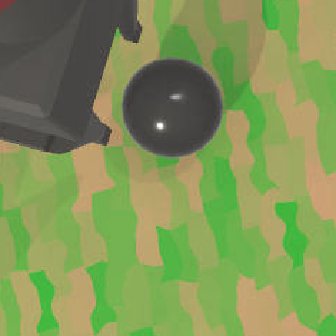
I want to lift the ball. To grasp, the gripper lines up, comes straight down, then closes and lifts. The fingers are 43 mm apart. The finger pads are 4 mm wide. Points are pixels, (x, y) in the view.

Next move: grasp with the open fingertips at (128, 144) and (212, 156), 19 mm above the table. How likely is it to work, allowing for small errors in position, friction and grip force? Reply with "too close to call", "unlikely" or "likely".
too close to call
